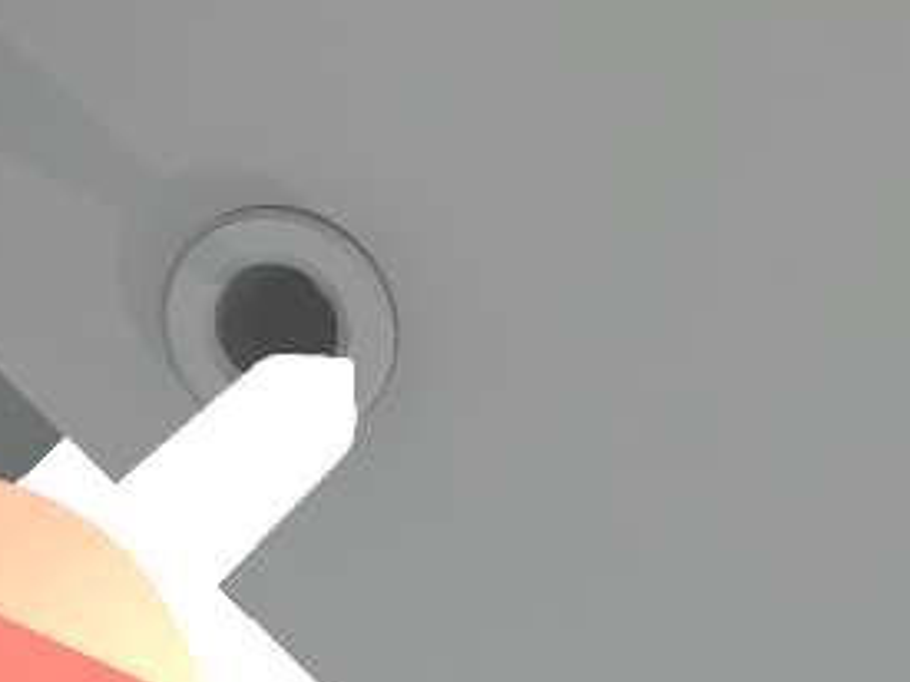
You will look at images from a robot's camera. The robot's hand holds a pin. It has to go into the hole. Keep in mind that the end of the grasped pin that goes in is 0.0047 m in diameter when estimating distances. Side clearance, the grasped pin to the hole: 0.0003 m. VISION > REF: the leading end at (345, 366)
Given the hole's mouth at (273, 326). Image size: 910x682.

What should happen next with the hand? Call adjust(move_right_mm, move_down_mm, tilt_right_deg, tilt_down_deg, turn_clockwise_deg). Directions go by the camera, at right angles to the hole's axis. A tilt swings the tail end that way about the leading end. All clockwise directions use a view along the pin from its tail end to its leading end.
adjust(-3.2, -1.2, 8, -8, 0)
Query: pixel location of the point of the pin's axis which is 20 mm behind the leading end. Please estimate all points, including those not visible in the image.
(192, 510)
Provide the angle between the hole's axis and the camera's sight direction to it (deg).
12
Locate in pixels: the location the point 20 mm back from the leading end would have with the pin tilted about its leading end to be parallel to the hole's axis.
(264, 444)
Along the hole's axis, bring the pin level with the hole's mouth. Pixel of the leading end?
(350, 361)
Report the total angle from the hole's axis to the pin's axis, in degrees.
11
